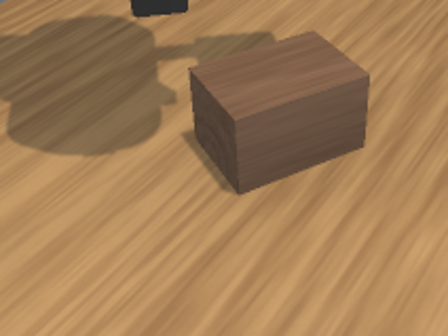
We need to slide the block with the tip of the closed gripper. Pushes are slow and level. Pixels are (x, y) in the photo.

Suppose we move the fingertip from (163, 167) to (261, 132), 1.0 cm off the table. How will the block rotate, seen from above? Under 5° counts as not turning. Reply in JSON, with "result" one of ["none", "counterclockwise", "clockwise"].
{"result": "none"}

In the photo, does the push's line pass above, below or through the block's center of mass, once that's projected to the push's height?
Through it

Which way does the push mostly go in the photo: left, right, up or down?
right
